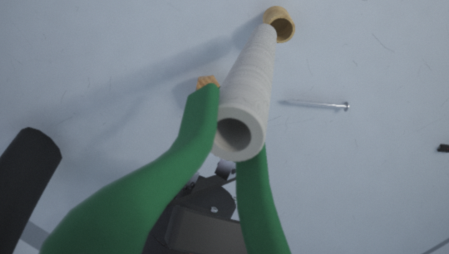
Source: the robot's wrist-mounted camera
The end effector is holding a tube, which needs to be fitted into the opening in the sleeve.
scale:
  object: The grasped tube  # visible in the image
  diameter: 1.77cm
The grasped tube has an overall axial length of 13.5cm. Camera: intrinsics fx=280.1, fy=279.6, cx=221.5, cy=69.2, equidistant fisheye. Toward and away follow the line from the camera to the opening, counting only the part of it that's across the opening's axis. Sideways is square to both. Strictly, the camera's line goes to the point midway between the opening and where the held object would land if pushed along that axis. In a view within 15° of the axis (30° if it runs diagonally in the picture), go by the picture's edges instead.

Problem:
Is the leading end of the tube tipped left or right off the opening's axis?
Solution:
right
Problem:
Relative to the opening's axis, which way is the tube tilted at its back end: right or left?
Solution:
left
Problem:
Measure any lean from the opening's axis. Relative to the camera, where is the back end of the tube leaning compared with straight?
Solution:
Toward the camera
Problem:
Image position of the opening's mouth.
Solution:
(280, 29)
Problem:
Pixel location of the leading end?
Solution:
(264, 35)
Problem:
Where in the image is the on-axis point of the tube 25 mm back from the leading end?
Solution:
(262, 43)
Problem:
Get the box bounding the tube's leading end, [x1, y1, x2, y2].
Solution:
[252, 23, 276, 47]
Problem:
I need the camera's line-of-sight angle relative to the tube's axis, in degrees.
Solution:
11°
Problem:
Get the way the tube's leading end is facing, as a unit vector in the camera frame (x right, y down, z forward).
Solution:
[0.21, -0.31, 0.93]
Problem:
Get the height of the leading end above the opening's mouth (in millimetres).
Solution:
5.6 mm
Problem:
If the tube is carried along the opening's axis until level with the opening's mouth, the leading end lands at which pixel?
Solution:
(263, 32)
